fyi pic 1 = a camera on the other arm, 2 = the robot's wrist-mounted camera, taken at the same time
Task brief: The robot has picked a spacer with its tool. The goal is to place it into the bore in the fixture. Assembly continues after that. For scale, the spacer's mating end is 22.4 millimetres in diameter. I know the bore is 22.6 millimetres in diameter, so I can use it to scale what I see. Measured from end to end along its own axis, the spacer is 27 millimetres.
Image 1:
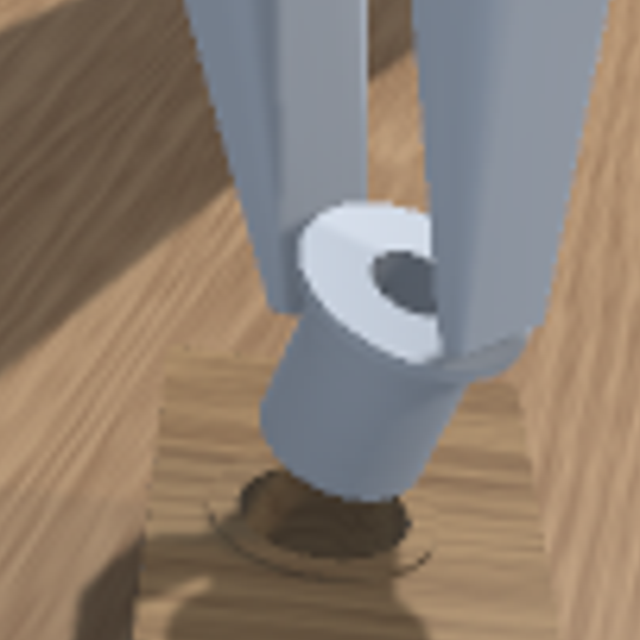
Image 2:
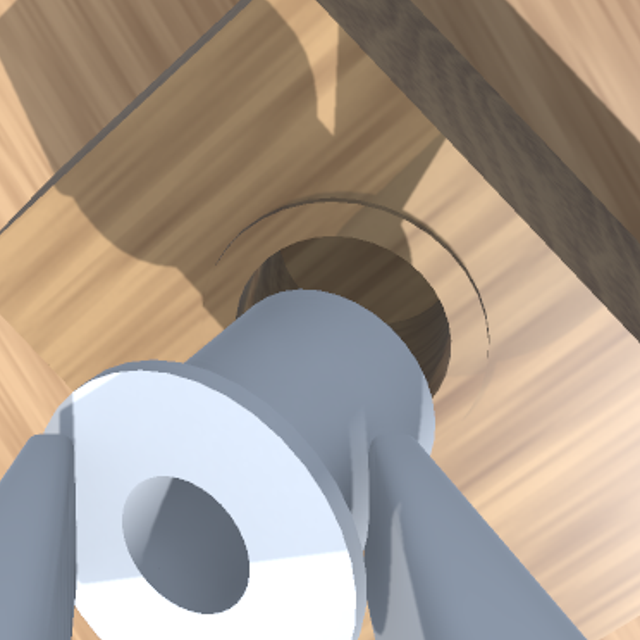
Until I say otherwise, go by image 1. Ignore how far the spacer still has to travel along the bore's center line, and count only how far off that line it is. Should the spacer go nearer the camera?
Yes
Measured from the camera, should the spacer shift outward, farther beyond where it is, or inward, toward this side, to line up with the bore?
Inward
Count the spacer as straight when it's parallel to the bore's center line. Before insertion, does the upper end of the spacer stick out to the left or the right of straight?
right
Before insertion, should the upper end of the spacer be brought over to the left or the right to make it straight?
left
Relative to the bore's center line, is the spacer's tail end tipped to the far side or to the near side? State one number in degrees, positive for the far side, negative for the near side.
-11
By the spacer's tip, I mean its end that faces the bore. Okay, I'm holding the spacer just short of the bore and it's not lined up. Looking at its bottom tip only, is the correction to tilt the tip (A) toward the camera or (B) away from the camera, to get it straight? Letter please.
A
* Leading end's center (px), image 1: [341, 436]
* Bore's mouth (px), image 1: [324, 511]
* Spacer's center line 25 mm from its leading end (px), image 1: [411, 294]
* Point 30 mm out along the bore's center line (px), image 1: [356, 308]
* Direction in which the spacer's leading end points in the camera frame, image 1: [-0.32, 0.77, 0.56]
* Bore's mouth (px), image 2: [341, 336]
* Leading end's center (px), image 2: [325, 397]
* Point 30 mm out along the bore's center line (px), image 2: [294, 500]
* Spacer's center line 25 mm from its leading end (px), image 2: [195, 533]
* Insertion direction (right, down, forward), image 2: [0.25, -0.25, 0.93]
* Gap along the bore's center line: 11 mm
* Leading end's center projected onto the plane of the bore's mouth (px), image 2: [340, 345]
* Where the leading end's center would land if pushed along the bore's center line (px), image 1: [329, 509]
